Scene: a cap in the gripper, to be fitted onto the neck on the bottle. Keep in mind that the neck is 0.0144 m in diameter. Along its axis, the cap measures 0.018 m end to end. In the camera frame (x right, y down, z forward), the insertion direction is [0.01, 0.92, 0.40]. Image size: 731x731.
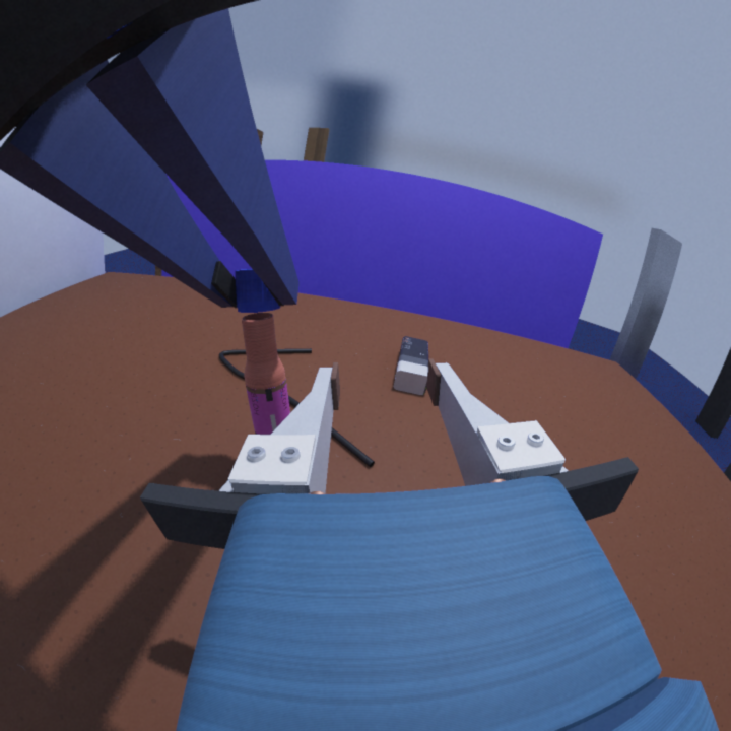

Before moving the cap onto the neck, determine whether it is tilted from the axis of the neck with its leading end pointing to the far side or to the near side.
near side
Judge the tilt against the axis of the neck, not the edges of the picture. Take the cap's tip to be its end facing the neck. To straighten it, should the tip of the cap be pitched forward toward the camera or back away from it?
The tip should be pitched back away from the camera.
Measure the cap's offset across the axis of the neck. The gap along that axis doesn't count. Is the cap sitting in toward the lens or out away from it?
out
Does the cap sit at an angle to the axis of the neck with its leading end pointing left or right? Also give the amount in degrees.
1.8 degrees left
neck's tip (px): (257, 316)
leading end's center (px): (259, 309)
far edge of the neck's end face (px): (257, 312)
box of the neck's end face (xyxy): [241, 312, 273, 321]
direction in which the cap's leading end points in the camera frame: [0.00, 0.95, 0.32]
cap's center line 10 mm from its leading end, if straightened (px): (257, 287)
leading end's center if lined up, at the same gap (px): (256, 312)
